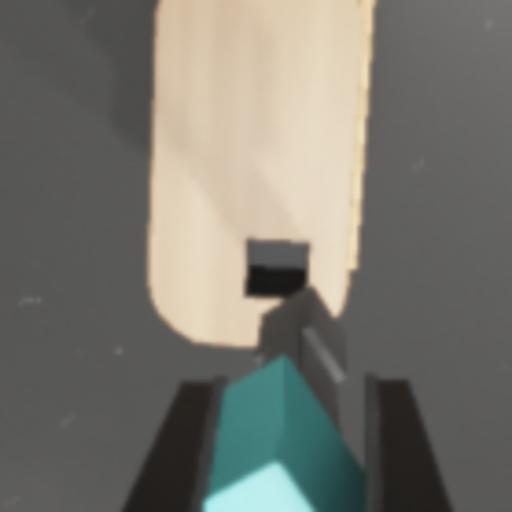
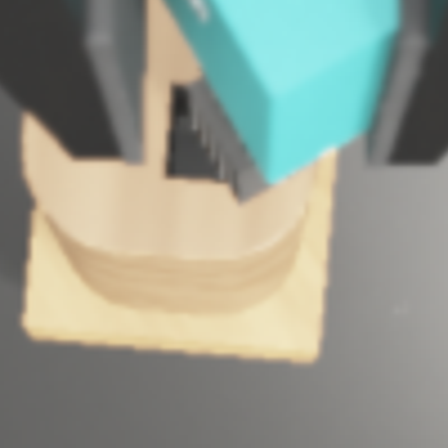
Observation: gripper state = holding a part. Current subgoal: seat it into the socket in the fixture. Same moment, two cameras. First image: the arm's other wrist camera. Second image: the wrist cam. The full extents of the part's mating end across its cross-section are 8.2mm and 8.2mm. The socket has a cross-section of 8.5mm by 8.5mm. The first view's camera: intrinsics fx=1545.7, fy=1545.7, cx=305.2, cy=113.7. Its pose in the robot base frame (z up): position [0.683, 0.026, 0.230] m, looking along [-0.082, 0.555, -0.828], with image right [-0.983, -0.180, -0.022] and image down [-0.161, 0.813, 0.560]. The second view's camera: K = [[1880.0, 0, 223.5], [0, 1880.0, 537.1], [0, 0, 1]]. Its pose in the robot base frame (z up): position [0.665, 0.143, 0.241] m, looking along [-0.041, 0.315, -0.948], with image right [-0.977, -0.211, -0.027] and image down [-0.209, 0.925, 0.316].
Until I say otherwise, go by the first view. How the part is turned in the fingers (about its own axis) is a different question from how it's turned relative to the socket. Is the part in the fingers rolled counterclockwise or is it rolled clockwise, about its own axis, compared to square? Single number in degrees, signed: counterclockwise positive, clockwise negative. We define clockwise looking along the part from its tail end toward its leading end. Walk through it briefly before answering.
Across its leading end, its midline runs from (282, 331) to (324, 306)
Square in the fingers, that would run from (278, 319) to (328, 318)
So it's rolled about 31° counterclockwise
=> 31
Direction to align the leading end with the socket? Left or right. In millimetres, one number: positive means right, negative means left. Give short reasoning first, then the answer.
Leading end at (303, 319), socket at (276, 270)
Gap along the axis ≈ 9.9 mm
Pushed straight in, it lands at (303, 291)
Its miss has a component of 27.8 px right
Scale that way ≈ 7.21 px/mm
Offset = 27.8 / 7.21 = 3.9 mm
=> -3.9
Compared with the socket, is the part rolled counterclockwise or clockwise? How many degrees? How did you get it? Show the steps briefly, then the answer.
Across its leading end, its midline runs from (282, 331) to (324, 306)
Matched to the socket, that would run from (278, 317) to (328, 320)
So it's rolled about 35° counterclockwise
=> counterclockwise, 35°
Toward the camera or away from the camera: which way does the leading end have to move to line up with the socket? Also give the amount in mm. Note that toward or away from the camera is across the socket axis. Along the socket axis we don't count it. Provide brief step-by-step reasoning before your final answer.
The first view: leading end at (303, 319), socket at (276, 270)
The second view: leading end at (256, 146), socket at (215, 134)
Let g be the gap along the axis, d the offset away from the first view's camera, and s the offset to the right in the first view
s ≈ 3.8 mm
In the first view it looks 6.2 mm out along the axis: 0.36 g + 0.93 d - 0.02 s = 6.2
In the second view it looks -1.1 mm out along the axis: 0.22 g - 0.97 d - 0.09 s = -1.1
Solving: g = 9.7 mm, d = 3.0 mm
=> toward, 3.0 mm
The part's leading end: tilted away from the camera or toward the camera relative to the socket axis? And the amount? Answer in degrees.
0°
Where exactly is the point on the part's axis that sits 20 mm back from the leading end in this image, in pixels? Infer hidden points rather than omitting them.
(299, 383)
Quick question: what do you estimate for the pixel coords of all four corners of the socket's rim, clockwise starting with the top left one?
(247, 239), (309, 242), (305, 300), (244, 297)
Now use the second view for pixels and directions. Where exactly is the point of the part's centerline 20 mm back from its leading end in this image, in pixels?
(257, 89)
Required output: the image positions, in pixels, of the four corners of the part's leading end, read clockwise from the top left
(204, 132), (270, 93), (308, 159), (242, 198)
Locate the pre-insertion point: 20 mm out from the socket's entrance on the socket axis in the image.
(214, 79)
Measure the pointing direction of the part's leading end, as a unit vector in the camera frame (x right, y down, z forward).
[0.01, 0.01, 1.00]
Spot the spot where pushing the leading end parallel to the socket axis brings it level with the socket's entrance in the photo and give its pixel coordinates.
(254, 169)
